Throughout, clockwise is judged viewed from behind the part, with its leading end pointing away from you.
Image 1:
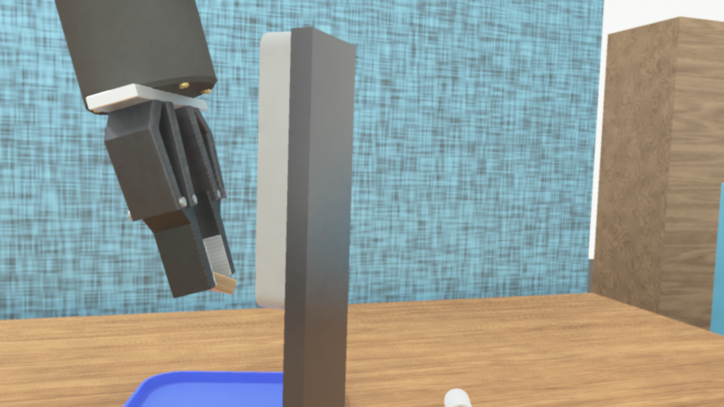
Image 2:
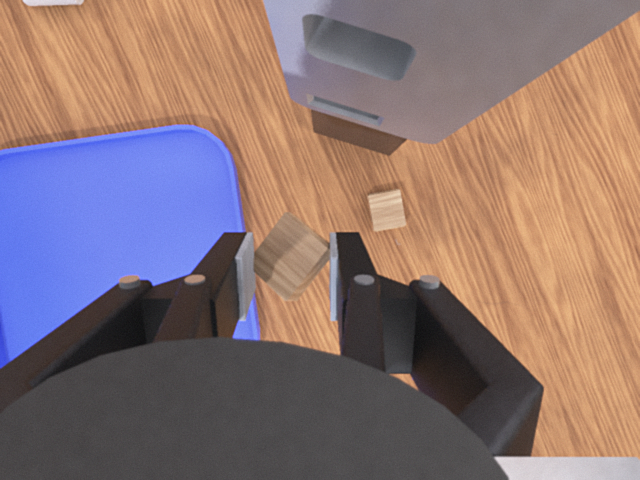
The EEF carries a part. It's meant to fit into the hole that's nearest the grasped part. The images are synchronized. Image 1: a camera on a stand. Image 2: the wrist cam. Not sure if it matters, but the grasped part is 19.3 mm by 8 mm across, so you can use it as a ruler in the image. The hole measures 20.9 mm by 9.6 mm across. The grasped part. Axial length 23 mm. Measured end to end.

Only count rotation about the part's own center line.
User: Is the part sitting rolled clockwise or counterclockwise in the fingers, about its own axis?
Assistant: counterclockwise
